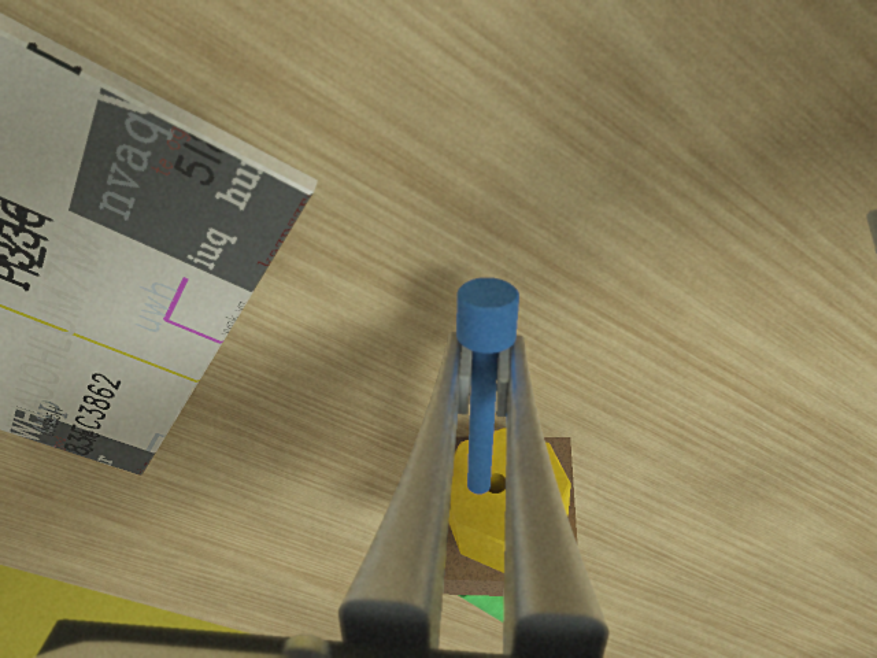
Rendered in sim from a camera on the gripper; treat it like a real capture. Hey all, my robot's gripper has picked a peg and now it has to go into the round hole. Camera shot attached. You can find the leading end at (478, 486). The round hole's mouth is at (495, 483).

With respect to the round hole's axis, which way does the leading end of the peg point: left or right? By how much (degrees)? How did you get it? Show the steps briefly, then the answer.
Leading end at (478, 486)
50 mm back along its center line: (487, 309)
If it were straight, that would be at (462, 347)
The difference has a component of 28.4 px right
At about 5.33 px/mm, that's 28.4 / 5.33 = 5.3 mm
Its tail end leans asin(5.3 / 50) = 6° that way, so its leading end points left
Answer: 6° left
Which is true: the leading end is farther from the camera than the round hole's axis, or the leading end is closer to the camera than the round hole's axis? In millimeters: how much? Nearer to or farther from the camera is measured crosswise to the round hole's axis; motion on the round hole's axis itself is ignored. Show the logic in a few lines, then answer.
Leading end at (478, 486), round hole at (495, 483)
Gap along the axis ≈ 5.4 mm
Pushed straight in, it lands at (480, 497)
Its miss has a component of 12.9 px closer to the camera
Scale that way ≈ 3.7 px/mm
Offset = 12.9 / 3.7 = 3.5 mm
Answer: 3.5 mm closer
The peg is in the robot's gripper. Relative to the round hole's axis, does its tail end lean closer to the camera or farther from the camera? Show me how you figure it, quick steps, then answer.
If it were straight, the peg would be seen about 30° from end-on
It's seen about 42° from end-on
Its tail end leans 42 - 30 = 12° farther from the camera, so its leading end points closer to the camera
Answer: Farther
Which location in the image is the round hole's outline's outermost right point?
(507, 482)
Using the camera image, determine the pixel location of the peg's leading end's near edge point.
(479, 495)
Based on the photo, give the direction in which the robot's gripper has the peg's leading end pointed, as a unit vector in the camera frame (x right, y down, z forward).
[0.00, 0.82, 0.57]
